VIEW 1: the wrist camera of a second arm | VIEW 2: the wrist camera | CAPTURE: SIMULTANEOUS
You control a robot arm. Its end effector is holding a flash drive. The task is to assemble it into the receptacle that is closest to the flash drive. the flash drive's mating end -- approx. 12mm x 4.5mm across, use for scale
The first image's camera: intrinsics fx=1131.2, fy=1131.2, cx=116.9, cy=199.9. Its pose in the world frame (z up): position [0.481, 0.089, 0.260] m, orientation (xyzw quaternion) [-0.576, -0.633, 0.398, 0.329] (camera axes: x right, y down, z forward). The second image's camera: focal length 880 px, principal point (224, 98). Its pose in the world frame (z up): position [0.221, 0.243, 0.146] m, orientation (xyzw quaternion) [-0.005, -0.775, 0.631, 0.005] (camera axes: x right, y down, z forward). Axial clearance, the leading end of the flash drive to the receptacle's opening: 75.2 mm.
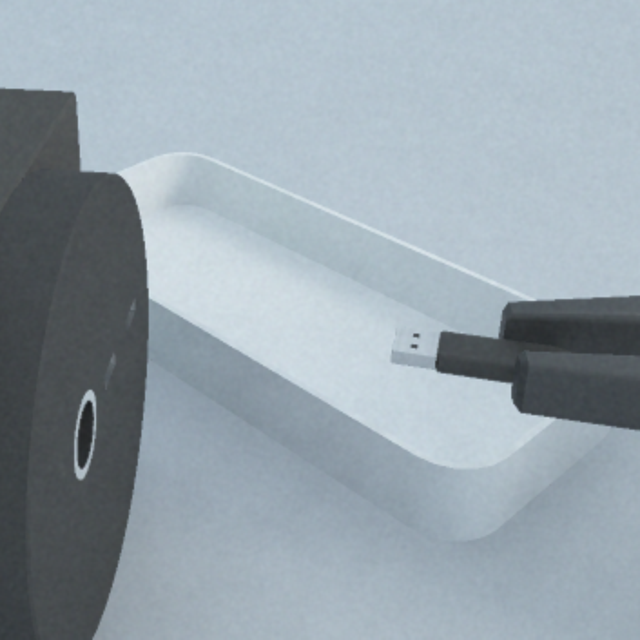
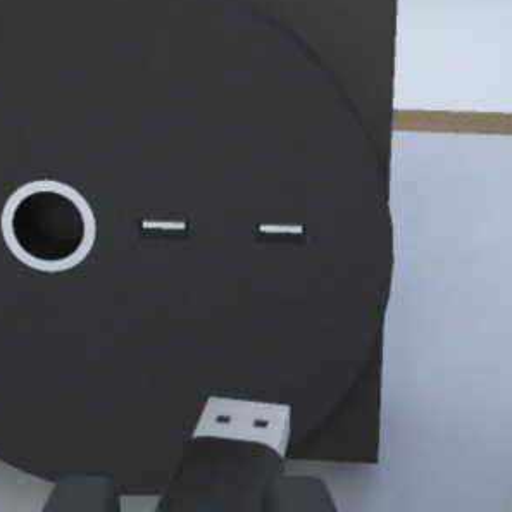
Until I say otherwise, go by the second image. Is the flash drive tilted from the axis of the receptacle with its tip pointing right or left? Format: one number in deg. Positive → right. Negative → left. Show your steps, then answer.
Tip at (249, 414)
20 mm back along its center line: (220, 500)
If it were straight, that would be at (239, 503)
The difference has a component of 18.9 px left
At about 8.08 px/mm, that's 18.9 / 8.08 = 2.3 mm
Its rear end leans asin(2.3 / 20) = 7° that way, so its tip points right
Answer: 7
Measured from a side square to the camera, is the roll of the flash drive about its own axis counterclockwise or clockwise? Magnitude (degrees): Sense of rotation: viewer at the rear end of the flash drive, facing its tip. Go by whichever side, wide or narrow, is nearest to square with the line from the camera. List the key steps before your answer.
Across its tip, its midline runs from (209, 409) to (289, 419)
Square to the camera, that would run from (210, 399) to (288, 429)
So it's rolled about 16° counterclockwise
Answer: counterclockwise, 16 deg
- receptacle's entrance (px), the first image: (130, 315)
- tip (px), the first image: (393, 344)
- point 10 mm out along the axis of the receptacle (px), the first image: (164, 318)
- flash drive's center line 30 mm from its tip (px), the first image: (507, 361)
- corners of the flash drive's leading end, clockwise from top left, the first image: (396, 326), (396, 339), (390, 363), (391, 350)
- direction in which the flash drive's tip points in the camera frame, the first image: [-0.94, -0.11, 0.32]
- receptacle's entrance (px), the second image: (280, 234)
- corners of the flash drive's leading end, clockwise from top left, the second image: (209, 395), (290, 405), (289, 433), (209, 423)
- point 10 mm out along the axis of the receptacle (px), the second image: (279, 250)
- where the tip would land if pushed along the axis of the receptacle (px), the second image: (269, 233)
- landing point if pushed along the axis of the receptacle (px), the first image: (128, 320)
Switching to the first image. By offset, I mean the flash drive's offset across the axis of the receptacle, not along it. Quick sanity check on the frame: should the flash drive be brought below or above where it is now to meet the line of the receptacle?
Above
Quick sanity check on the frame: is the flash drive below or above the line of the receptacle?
Below
